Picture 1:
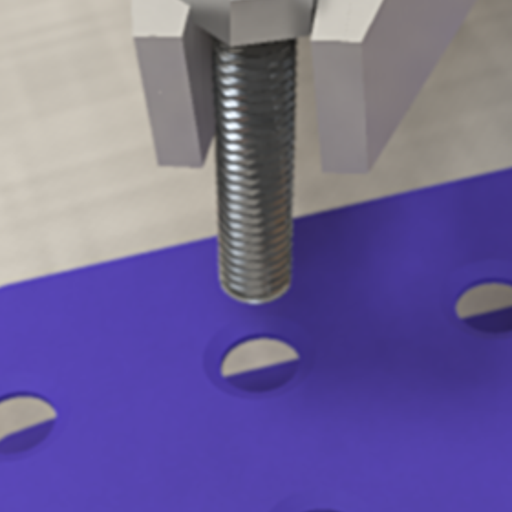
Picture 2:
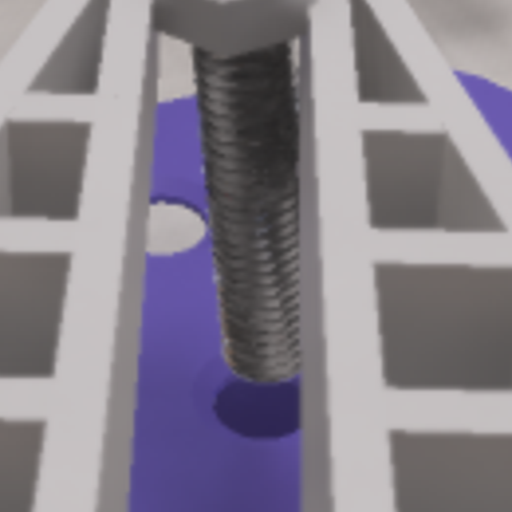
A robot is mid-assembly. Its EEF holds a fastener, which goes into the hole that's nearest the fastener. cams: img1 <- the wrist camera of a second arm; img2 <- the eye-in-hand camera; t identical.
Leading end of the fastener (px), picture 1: (255, 279)
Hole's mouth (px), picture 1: (259, 356)
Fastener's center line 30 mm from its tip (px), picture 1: (254, 50)
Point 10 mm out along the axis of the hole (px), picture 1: (250, 292)
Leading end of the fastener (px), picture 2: (269, 353)
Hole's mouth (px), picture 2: (263, 394)
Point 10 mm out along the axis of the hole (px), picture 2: (267, 309)
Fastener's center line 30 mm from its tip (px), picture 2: (244, 62)
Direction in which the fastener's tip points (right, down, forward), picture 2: [0.07, 0.83, 0.55]
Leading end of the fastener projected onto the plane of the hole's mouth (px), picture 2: (265, 423)
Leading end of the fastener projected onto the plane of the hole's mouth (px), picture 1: (262, 332)

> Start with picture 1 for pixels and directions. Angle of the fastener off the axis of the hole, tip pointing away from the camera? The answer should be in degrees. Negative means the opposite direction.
1.3

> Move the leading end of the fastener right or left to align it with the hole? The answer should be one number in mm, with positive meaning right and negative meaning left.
-1

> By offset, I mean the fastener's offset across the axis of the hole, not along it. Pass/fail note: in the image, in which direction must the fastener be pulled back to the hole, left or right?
Left

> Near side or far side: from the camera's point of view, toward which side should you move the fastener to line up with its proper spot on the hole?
Near side

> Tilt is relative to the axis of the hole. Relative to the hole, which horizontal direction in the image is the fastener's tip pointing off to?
Left
